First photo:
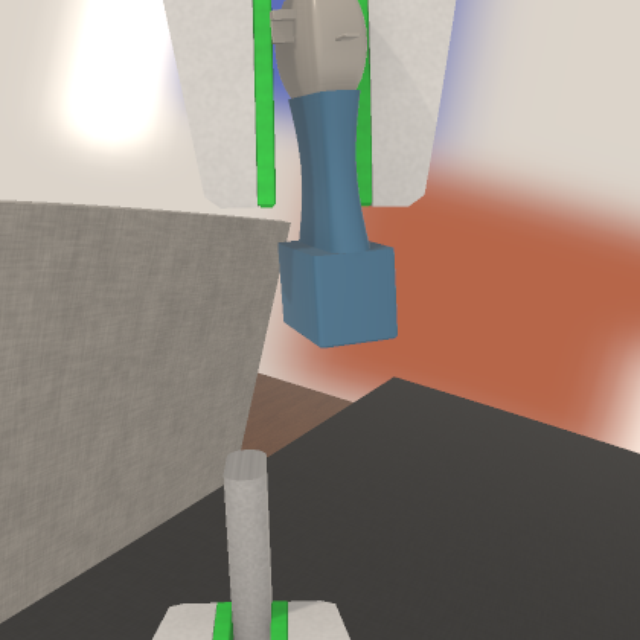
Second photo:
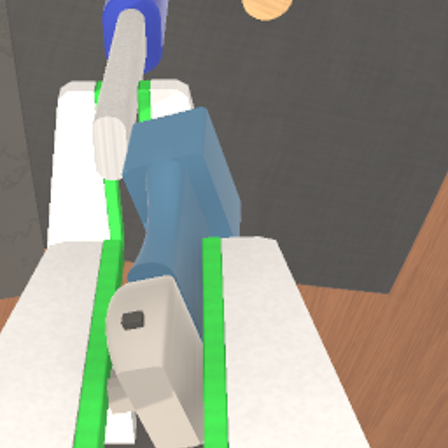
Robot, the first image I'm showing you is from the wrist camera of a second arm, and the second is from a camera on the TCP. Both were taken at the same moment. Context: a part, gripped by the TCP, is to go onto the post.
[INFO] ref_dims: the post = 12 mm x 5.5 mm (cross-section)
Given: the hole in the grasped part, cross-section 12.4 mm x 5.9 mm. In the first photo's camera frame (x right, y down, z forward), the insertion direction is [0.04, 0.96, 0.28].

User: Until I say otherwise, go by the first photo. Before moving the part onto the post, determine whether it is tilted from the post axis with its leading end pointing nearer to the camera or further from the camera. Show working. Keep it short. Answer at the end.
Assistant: Leading end at (337, 330)
30 mm back along its center line: (323, 109)
If it were straight, that would be at (331, 110)
The difference has a component of 0.9 px nearer to the camera
At about 0.71 px/mm, that's 0.9 / 0.71 = 1.3 mm
Its tail end leans asin(1.3 / 30) = 2° that way, so its leading end points further from the camera
So: further
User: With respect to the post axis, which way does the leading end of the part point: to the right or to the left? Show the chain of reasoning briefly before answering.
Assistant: Leading end at (337, 330)
30 mm back along its center line: (323, 109)
If it were straight, that would be at (331, 110)
The difference has a component of 8.6 px to the left
At about 7.58 px/mm, that's 8.6 / 7.58 = 1.1 mm
Its tail end leans asin(1.1 / 30) = 2° that way, so its leading end points to the right
So: right
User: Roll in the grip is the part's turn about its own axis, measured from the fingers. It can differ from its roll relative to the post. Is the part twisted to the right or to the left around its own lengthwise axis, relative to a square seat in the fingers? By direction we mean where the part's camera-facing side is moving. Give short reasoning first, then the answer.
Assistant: Across its leading end, its midline runs from (299, 335) to (374, 325)
Square in the fingers, that would run from (298, 332) to (377, 327)
So it's rolled about 16° to the right
So: right
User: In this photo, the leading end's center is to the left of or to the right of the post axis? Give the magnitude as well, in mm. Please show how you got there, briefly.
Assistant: Leading end at (337, 330), post at (245, 464)
Gap along the axis ≈ 16.6 mm
Pushed straight on, it lands at (339, 444)
Its miss has a component of 94.8 px to the right
Scale that way ≈ 7.21 px/mm
Offset = 94.8 / 7.21 = 13.1 mm
So: 13.1 mm right
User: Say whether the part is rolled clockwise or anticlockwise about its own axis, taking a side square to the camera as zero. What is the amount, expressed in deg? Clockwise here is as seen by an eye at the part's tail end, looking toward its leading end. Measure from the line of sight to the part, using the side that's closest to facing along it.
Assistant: 19° anticlockwise
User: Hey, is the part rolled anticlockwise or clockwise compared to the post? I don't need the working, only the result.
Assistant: anticlockwise
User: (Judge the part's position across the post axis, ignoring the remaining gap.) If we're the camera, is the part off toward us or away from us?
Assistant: away from us
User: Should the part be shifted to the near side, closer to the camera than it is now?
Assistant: Yes
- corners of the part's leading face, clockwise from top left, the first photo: (282, 322), (352, 313), (399, 338), (320, 349)
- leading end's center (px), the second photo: (187, 164)
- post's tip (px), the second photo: (110, 149)
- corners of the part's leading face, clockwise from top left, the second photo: (130, 123), (205, 104), (242, 204), (170, 220)
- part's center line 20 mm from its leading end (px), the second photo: (177, 254)
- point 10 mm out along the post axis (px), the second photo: (103, 182)
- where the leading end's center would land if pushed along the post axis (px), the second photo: (190, 109)
